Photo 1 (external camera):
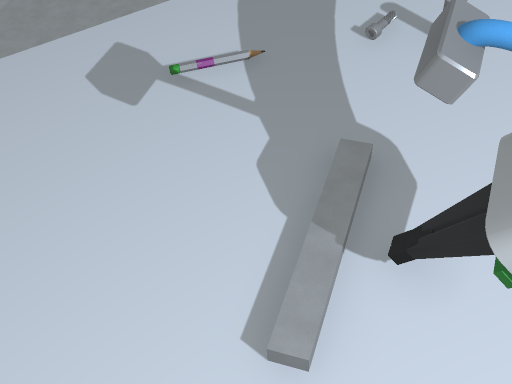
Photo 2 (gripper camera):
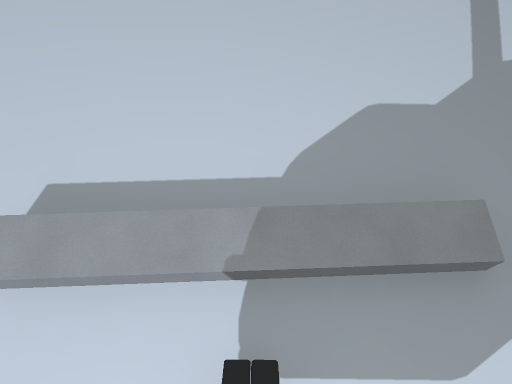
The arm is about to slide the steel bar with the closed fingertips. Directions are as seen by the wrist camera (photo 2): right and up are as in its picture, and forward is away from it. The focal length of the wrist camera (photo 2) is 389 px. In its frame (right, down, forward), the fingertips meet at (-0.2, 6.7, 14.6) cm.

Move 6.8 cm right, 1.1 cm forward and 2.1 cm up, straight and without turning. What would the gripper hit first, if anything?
Nothing

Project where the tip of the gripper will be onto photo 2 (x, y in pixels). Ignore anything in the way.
(419, 307)
